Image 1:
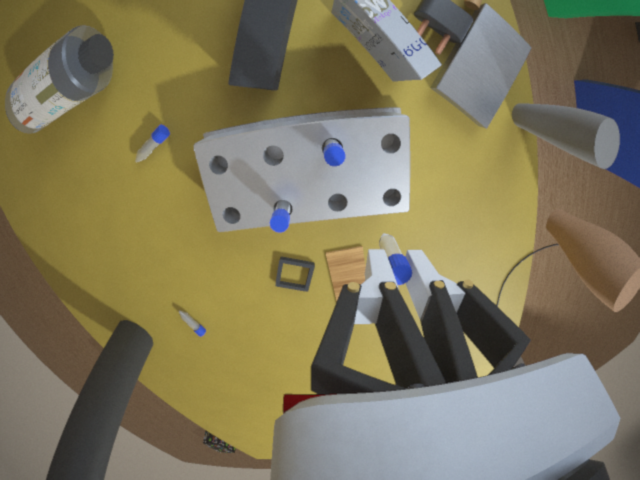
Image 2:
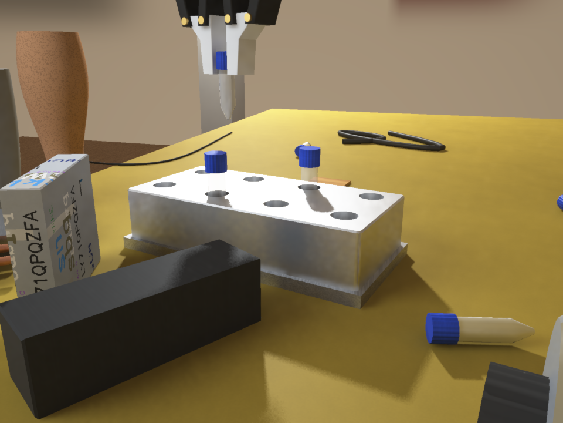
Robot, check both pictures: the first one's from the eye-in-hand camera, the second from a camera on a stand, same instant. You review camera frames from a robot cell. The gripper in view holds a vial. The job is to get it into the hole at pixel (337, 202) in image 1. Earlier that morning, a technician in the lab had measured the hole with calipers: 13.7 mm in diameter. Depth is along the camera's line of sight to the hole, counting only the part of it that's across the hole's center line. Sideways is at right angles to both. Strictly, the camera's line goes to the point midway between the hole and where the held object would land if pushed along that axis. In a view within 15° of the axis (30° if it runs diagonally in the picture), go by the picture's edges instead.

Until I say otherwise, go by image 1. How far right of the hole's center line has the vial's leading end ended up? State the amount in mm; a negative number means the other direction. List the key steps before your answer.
Tip at (384, 235), hole at (337, 202)
Gap along the axis ≈ 34.1 mm
Pushed straight in, it lands at (373, 211)
Its miss has a component of 31.4 px right
Scale that way ≈ 1.43 px/mm
Offset = 31.4 / 1.43 = 22.0 mm
=> +22.0
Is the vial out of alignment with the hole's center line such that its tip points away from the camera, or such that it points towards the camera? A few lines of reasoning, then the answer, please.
If it were straight, the vial would be seen about 32° from end-on
It's seen about 30° from end-on
Its tail end leans 32 - 30 = 2° towards the camera, so its tip points away from the camera
=> away
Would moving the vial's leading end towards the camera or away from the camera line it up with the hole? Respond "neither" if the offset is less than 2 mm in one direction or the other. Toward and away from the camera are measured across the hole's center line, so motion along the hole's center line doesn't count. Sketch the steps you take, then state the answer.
Image 1: tip at (384, 235), hole at (337, 202)
Image 2: tip at (228, 119), hole at (253, 179)
Let g be the gap along the axis, d the offset away from image 1's camera, and s the offset to the right in image 1
s ≈ 21.9 mm
In image 1 it looks 24.0 mm out along the axis: 0.39 g + 0.91 d - 0.13 s = 24.0
In image 2 it looks 38.3 mm out along the axis: 0.97 g + 0.23 d + 0.08 s = 38.3
Solving: g = 34.2 mm, d = 14.9 mm
=> towards
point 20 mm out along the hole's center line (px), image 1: (340, 215)
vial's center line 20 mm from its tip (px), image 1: (391, 252)
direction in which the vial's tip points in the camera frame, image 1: [0.02, -0.48, 0.88]
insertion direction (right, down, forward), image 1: [0.00, -0.51, 0.86]
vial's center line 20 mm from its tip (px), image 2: (227, 87)
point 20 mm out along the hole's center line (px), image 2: (253, 147)
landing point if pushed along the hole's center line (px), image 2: (229, 171)
